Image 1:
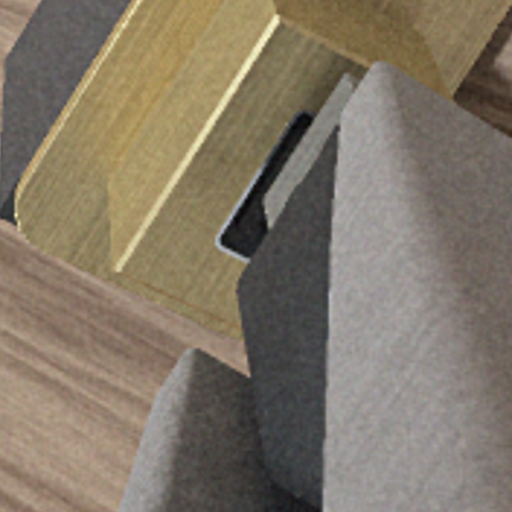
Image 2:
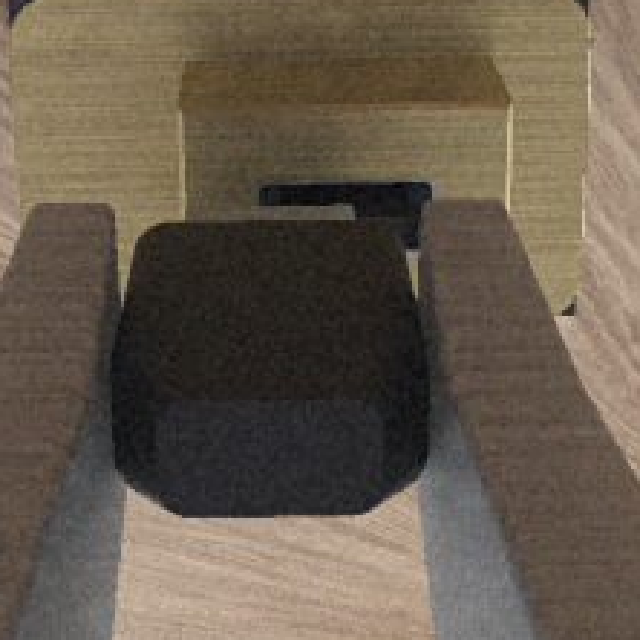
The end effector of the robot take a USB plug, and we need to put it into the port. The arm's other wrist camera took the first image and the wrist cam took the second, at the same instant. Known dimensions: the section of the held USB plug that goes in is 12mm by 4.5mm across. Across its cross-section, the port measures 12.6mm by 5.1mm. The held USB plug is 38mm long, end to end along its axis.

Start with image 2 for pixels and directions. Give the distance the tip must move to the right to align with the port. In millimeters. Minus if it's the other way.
6
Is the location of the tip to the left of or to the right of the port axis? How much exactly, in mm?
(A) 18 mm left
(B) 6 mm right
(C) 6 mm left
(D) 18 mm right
C
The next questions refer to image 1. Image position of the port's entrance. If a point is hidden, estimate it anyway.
(286, 190)
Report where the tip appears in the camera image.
(327, 148)
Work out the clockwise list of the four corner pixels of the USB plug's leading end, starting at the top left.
(345, 70), (394, 96), (310, 224), (260, 200)
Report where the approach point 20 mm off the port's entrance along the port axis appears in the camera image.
(320, 328)
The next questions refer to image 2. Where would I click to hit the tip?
(269, 234)
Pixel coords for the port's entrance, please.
(346, 217)
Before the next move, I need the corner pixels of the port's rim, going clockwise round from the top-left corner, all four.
(258, 185), (432, 182), (431, 249), (260, 253)
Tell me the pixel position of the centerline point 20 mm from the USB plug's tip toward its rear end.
(270, 335)
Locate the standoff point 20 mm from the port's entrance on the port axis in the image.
(358, 312)
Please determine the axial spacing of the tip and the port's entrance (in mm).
3 mm
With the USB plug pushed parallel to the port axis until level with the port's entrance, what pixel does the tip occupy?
(269, 221)
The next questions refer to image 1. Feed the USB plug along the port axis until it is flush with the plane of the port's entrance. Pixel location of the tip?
(322, 130)
